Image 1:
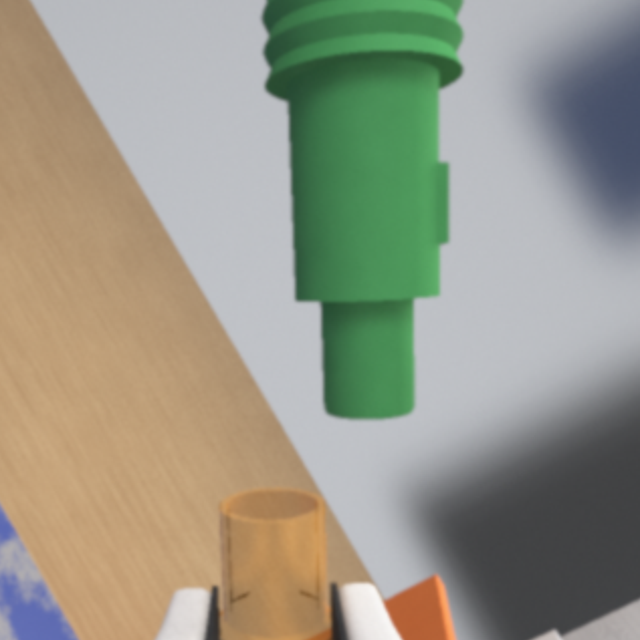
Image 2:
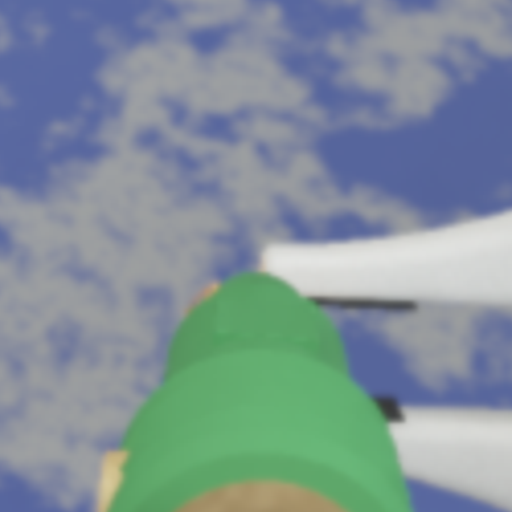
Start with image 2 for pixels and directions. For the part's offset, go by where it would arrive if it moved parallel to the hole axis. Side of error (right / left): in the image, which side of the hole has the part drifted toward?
Right

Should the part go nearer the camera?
No

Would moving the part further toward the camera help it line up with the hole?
No
